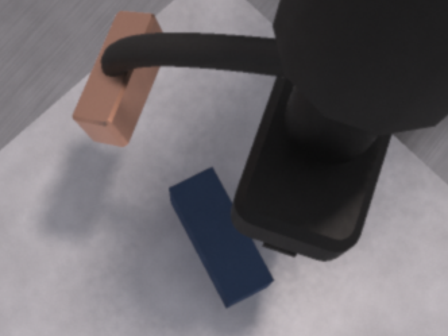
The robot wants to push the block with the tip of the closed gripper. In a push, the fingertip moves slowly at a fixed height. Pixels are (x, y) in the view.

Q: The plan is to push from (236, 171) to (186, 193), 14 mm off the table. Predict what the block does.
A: It slides, and turns counterclockwise by about 30° (seen from above).
